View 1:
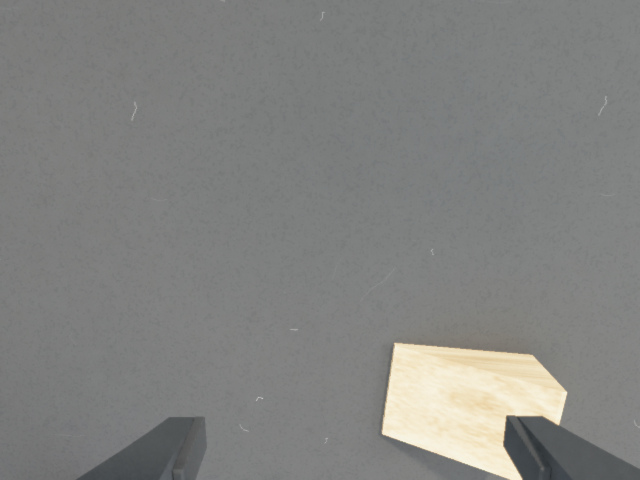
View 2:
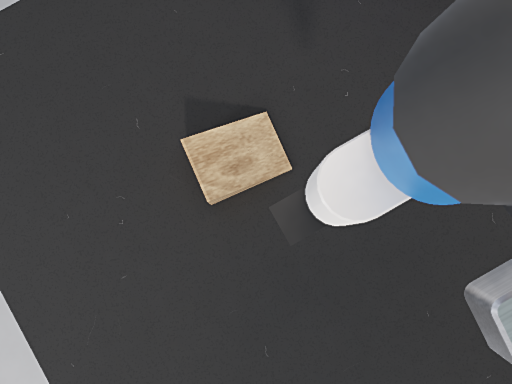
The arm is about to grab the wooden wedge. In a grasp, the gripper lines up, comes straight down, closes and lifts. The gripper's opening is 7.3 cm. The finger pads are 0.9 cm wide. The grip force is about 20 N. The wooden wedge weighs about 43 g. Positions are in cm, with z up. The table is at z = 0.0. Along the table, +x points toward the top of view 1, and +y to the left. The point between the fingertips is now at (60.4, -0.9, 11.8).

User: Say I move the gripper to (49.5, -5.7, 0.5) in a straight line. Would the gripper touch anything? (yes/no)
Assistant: yes
